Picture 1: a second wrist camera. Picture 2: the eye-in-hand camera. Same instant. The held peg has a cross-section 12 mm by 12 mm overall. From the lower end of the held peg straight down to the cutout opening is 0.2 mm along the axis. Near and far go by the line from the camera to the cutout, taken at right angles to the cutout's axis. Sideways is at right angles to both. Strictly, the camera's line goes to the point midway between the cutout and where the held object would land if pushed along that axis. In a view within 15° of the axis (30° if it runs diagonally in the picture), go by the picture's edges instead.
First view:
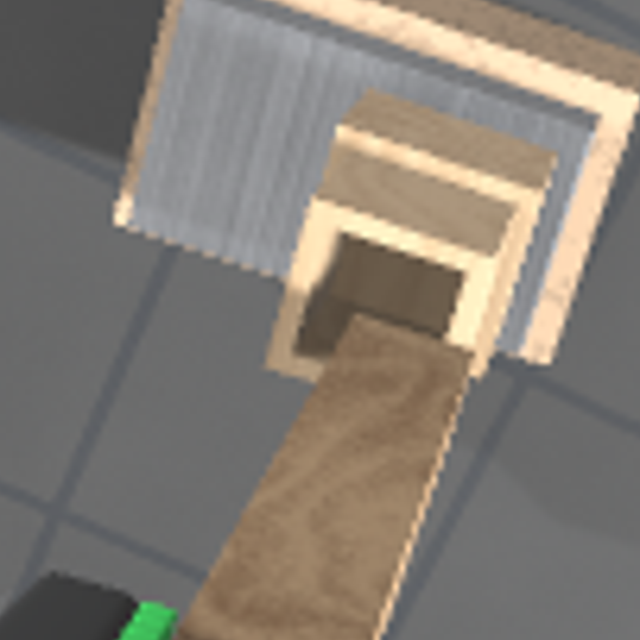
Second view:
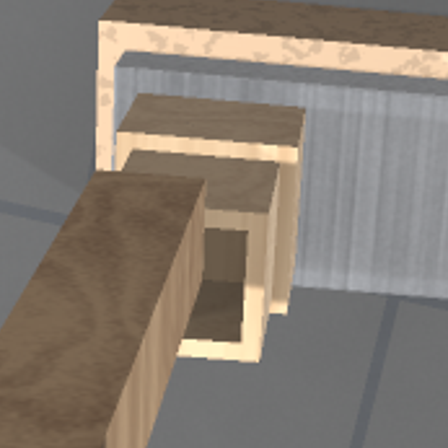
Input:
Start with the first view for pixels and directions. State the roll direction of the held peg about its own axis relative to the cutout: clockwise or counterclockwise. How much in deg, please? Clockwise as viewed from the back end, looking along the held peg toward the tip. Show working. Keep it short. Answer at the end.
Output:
Across its tip, its midline runs from (339, 369) to (459, 405)
Matched to the cutout, that would run from (339, 368) to (459, 406)
So it's rolled about 1° counterclockwise
Final answer: counterclockwise, 1 degree
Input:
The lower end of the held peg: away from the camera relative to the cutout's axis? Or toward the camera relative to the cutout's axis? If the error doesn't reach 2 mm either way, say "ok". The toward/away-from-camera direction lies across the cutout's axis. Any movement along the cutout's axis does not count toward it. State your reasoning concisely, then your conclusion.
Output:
The first view: tip at (399, 387), cutout at (378, 313)
The second view: tip at (149, 225), cutout at (183, 282)
Let g be the gap along the axis, d the offset away from the first view's camera, and s the offset to the right in the first view
s ≈ 5.0 mm
In the first view it looks 5.4 mm out along the axis: 0.36 g + 0.93 d - 0.03 s = 5.4
In the second view it looks -4.9 mm out along the axis: 0.38 g - 0.92 d + 0.09 s = -4.9
Solving: g = 0.2 mm, d = 5.9 mm
Final answer: away
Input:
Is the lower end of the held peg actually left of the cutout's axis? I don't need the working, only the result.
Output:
no
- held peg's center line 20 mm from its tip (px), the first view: (365, 466)
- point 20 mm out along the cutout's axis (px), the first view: (338, 385)
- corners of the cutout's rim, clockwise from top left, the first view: (327, 225), (467, 272), (427, 398), (291, 354)
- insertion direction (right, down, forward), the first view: [0.00, -0.38, 0.93]
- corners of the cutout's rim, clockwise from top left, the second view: (124, 220), (248, 230), (241, 343), (121, 333)
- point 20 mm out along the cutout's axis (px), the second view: (160, 353)
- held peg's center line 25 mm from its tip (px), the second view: (111, 310)
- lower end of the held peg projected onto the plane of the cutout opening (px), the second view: (150, 224)
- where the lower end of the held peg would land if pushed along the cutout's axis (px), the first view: (400, 386)
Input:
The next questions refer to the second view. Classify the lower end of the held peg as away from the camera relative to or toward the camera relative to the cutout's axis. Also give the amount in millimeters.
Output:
toward, 5.1 mm
